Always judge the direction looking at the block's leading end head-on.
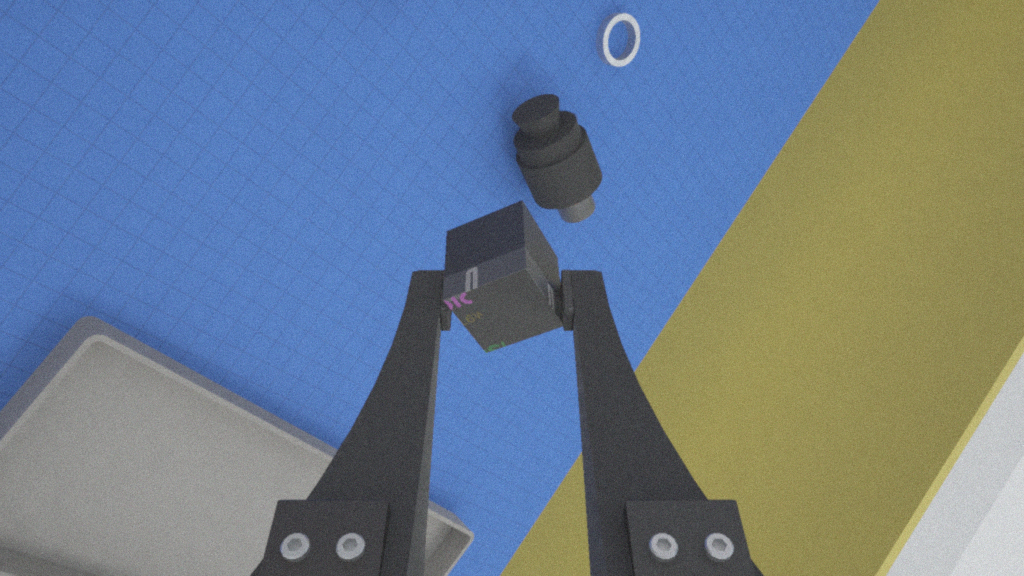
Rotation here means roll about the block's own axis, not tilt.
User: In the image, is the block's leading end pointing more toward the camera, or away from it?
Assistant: away
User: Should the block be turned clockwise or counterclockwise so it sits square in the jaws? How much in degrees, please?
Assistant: 27° counterclockwise
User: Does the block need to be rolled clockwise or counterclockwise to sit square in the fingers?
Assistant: counterclockwise
